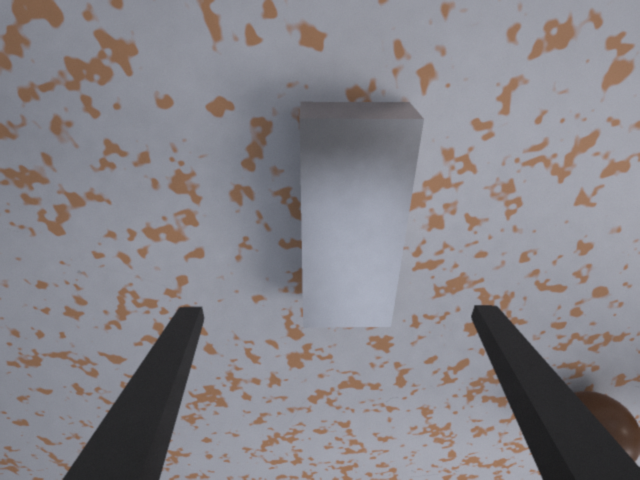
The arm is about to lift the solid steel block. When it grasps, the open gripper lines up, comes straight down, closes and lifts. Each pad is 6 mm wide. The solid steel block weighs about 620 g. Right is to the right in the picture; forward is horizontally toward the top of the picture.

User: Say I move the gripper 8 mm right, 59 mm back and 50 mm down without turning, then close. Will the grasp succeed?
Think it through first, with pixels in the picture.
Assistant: Open fingertips: [261, 326] and [428, 325]
Their height above the table: 7 mm
Way in: clear.
Between the pads: nothing. They close 11 mm to the side of it.
Answer: No

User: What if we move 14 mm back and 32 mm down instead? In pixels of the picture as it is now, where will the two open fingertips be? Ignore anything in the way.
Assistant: [227, 281] and [437, 280]

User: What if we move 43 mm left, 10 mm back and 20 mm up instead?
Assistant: [39, 390] and [342, 386]

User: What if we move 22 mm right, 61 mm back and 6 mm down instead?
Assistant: [284, 409] and [487, 406]

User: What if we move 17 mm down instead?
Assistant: [214, 278] and [456, 277]

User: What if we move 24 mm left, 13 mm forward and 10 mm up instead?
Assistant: [95, 305] and [408, 303]

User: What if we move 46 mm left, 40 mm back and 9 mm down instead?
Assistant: [106, 372] and [326, 370]

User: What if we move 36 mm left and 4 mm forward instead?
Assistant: [81, 304] and [360, 303]
